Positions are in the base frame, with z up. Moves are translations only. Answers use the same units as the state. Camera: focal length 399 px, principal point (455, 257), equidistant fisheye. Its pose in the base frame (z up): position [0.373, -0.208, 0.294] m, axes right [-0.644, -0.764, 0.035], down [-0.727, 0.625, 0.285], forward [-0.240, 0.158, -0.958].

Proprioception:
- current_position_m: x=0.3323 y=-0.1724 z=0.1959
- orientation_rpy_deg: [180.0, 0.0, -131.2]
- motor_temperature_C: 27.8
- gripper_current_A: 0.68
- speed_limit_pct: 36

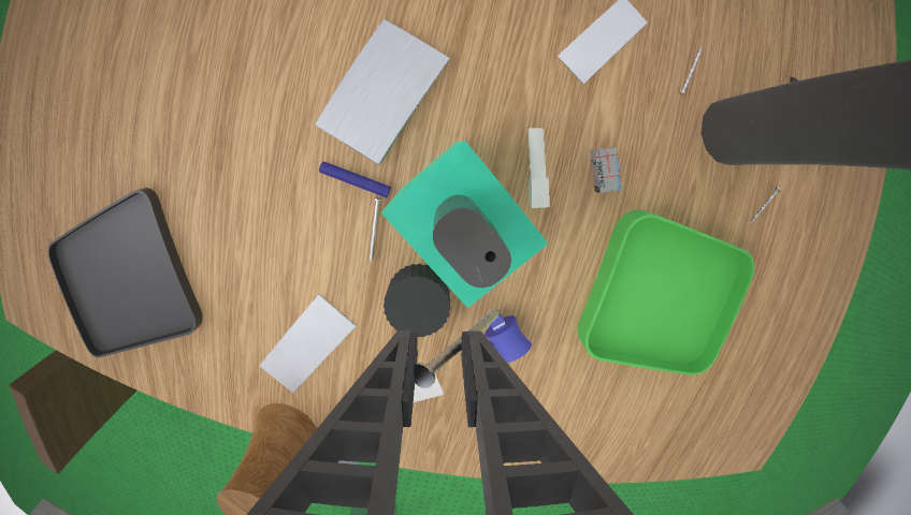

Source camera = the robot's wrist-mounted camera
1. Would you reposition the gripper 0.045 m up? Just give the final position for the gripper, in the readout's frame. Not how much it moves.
x=0.3323 y=-0.1724 z=0.2409
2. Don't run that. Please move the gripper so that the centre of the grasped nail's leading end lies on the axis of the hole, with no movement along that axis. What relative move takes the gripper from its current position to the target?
x=0.0081 y=-0.0069 z=0.0000
